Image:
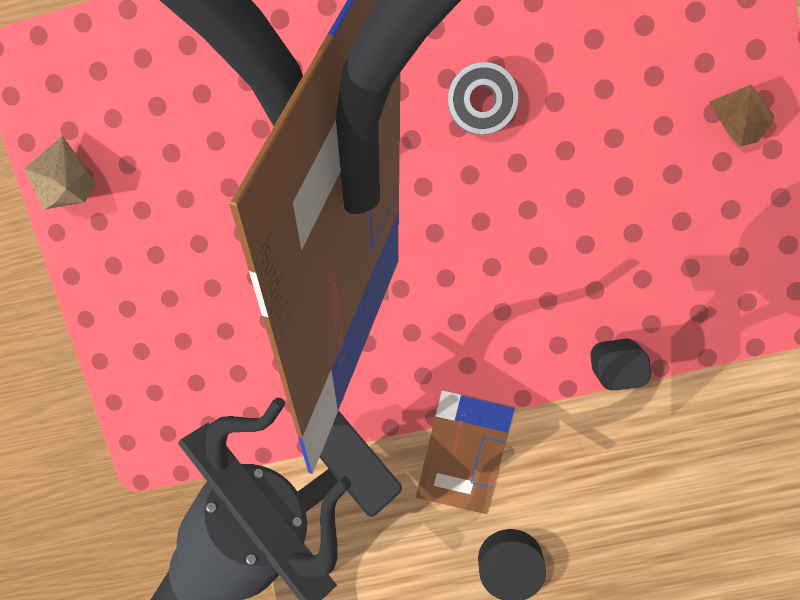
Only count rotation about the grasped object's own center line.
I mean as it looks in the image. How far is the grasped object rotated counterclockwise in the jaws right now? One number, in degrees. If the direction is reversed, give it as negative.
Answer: -18.6
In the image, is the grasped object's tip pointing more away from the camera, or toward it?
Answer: Away
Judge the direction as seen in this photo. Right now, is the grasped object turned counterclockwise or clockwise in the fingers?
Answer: Clockwise
